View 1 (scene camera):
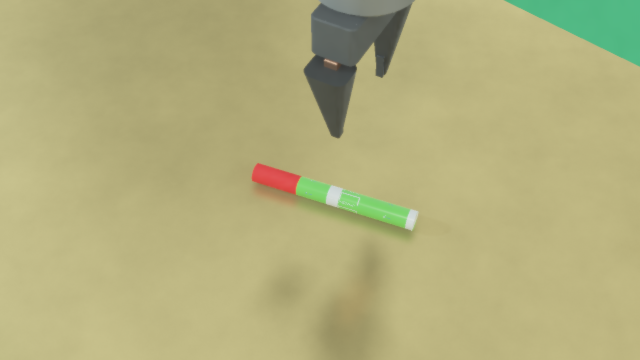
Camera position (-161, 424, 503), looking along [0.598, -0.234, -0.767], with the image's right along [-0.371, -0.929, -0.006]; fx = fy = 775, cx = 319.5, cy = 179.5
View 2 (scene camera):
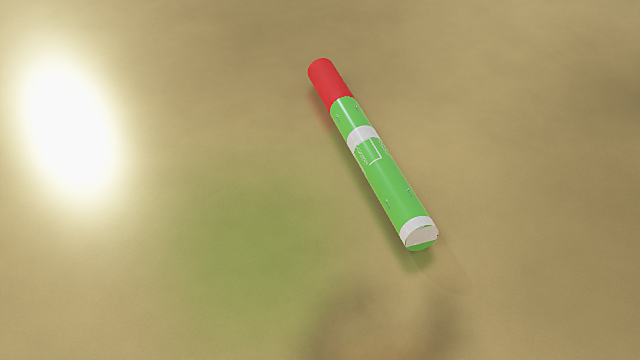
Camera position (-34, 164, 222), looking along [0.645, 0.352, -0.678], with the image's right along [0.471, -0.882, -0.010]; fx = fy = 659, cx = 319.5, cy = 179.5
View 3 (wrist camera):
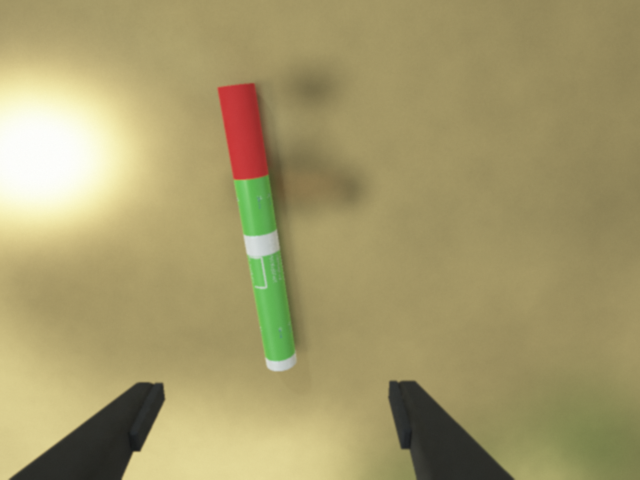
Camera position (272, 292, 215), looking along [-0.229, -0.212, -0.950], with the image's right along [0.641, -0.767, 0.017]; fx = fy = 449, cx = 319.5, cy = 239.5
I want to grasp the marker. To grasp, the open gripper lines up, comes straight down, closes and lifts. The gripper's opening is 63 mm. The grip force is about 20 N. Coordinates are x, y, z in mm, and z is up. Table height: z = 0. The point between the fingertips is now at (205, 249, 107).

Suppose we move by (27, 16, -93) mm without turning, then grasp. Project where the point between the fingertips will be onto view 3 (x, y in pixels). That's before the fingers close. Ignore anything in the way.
(301, 204)

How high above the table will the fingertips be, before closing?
14 mm

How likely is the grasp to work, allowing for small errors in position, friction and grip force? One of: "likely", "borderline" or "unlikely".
unlikely

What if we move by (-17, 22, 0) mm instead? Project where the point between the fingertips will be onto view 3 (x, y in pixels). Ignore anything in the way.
(178, 387)
